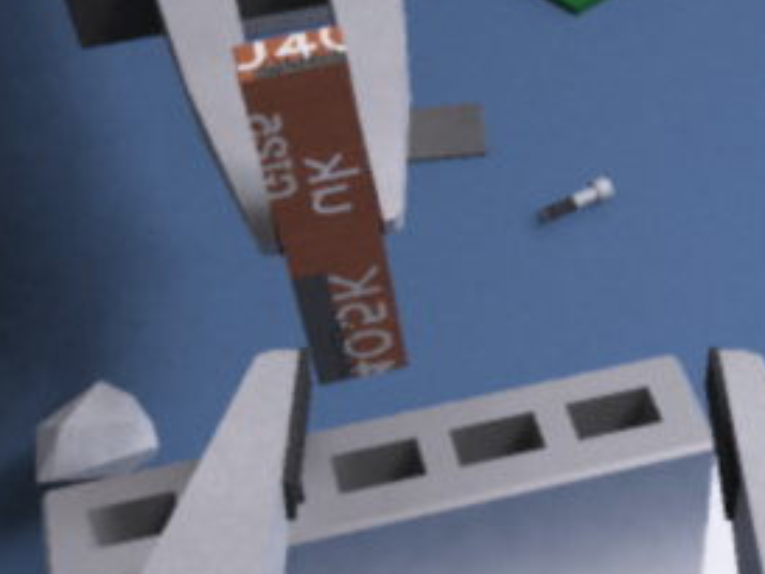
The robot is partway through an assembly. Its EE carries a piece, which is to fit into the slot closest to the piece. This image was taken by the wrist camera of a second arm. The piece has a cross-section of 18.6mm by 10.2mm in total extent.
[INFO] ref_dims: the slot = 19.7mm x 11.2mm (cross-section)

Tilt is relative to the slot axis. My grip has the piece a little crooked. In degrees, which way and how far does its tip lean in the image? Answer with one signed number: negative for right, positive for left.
-3°
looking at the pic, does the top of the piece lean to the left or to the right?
left
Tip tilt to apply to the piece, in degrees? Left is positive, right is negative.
+3°
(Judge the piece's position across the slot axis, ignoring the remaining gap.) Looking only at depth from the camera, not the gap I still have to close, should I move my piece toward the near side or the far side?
Toward the near side.
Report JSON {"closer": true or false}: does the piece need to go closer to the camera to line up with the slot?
{"closer": true}
